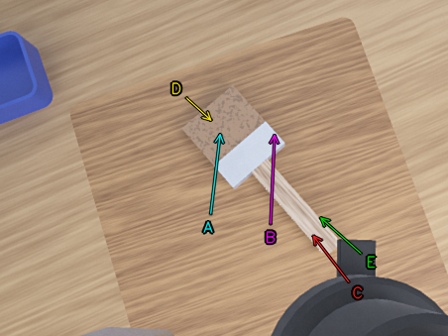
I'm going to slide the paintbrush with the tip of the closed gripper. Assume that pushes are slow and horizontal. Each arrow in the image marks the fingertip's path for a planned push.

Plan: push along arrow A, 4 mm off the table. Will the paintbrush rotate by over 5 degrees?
Yes.
